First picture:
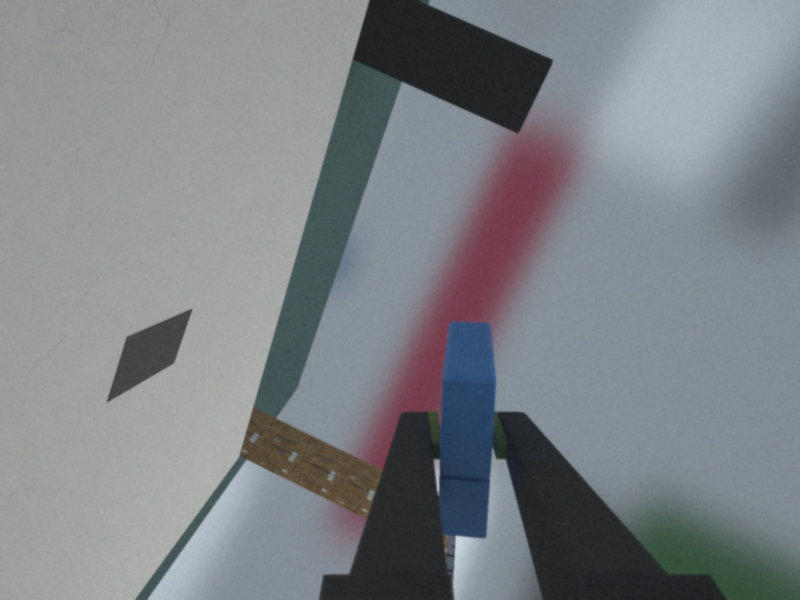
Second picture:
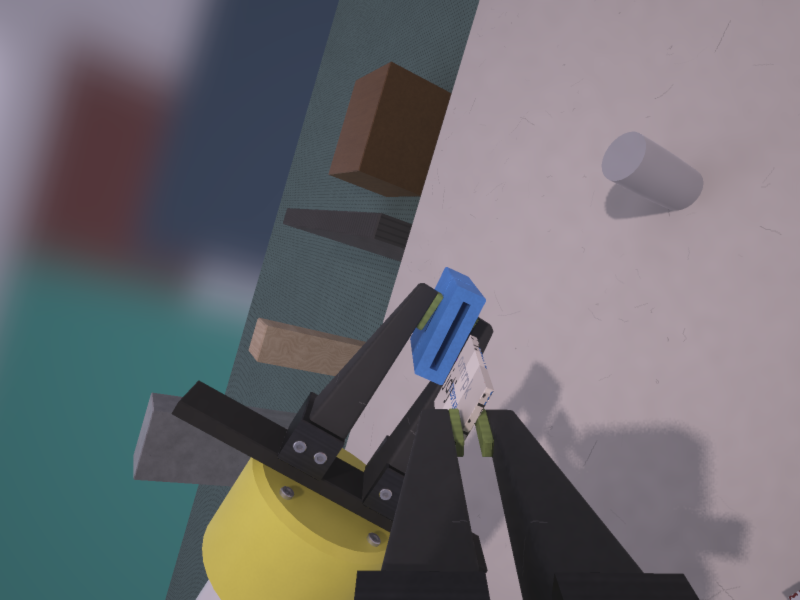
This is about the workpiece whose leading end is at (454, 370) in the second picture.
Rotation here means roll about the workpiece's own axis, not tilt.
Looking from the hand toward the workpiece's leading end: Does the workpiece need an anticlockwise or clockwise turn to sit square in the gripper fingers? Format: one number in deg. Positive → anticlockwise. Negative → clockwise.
24.6

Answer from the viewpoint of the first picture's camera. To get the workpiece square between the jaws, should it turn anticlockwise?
No
